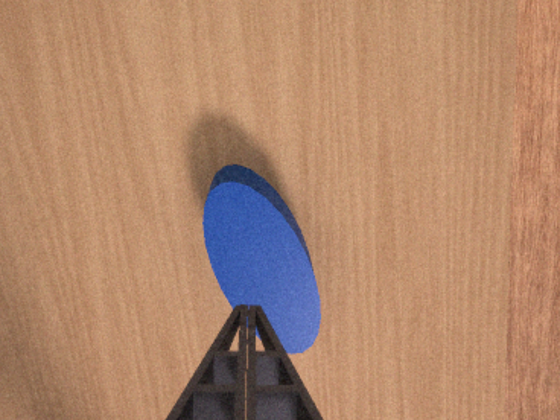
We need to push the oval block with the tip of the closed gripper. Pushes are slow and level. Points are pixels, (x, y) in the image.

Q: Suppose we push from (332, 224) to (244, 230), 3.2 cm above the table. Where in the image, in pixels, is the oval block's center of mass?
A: (263, 258)

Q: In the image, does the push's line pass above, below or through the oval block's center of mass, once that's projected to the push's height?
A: Above it

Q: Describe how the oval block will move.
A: It slides, and turns counterclockwise by about 30° (seen from above).
